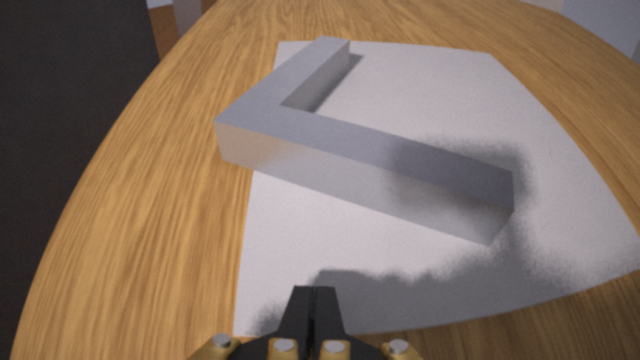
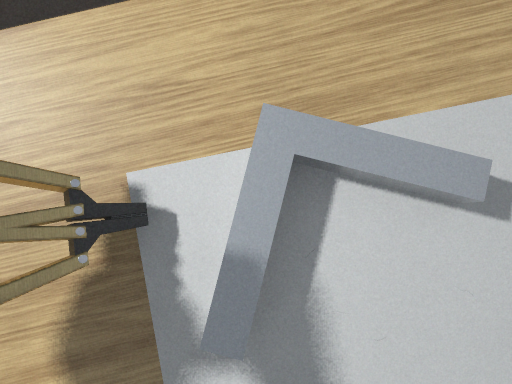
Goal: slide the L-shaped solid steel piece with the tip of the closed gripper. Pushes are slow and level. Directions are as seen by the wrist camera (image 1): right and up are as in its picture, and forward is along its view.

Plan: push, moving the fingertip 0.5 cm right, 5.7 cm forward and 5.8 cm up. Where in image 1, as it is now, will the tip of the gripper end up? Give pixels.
[325, 154]

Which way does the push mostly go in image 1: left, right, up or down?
up

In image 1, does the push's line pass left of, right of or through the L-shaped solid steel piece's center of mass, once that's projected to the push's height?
Through it

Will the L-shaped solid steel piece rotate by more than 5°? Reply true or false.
false

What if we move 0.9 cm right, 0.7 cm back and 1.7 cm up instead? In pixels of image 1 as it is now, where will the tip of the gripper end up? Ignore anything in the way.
[341, 264]
